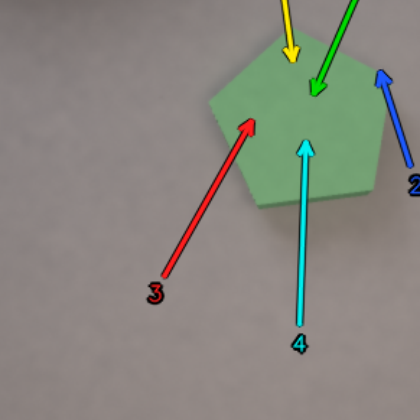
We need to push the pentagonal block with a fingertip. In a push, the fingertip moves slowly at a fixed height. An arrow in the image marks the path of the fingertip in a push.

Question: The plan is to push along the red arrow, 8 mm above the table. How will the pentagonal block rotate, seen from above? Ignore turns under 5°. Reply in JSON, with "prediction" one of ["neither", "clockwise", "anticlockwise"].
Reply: {"prediction": "clockwise"}
